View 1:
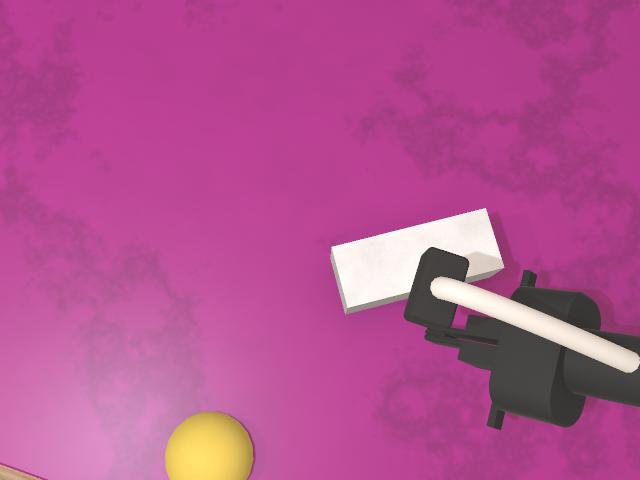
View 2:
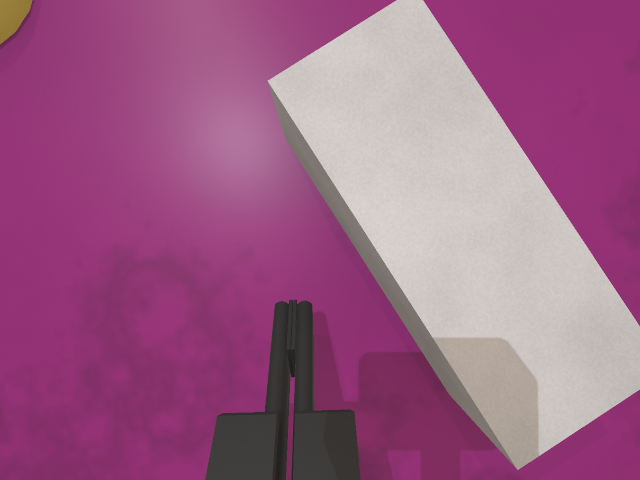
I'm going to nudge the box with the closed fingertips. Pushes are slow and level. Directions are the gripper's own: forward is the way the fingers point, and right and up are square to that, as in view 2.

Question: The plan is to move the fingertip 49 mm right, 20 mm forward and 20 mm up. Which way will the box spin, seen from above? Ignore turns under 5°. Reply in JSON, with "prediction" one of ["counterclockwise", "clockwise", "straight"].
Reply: {"prediction": "straight"}

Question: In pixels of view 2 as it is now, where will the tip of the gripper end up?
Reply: [422, 234]

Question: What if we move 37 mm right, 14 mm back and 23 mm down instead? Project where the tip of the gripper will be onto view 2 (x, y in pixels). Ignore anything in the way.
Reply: [393, 378]

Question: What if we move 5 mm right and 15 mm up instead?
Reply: [305, 288]
